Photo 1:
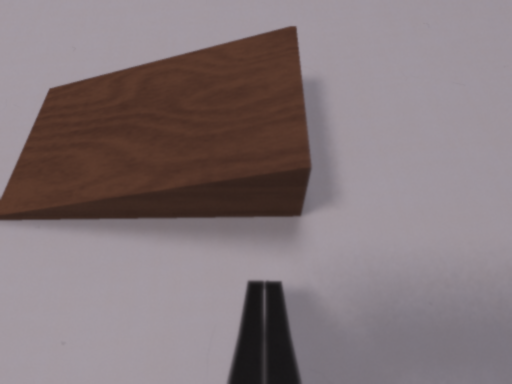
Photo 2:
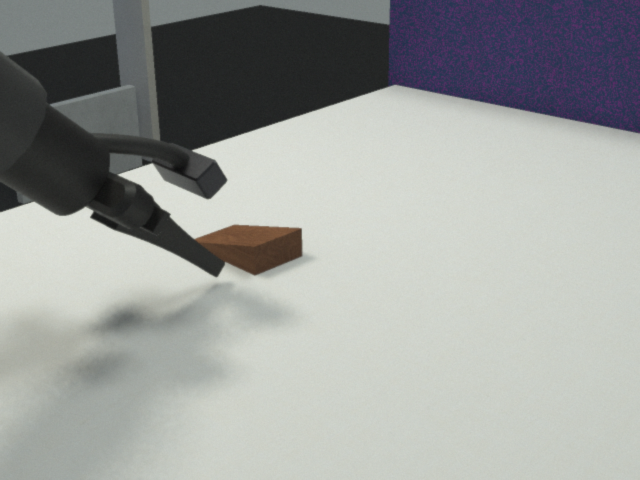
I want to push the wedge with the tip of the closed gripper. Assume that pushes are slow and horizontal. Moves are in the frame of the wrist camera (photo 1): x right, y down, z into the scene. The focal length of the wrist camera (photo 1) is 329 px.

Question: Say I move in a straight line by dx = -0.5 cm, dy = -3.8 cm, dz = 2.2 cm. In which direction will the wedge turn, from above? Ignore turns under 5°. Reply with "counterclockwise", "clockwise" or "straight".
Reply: counterclockwise

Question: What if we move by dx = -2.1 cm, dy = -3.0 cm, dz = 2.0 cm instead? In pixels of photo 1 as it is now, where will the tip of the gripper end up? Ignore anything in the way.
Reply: (189, 176)

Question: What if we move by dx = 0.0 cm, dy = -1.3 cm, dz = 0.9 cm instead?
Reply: (263, 240)
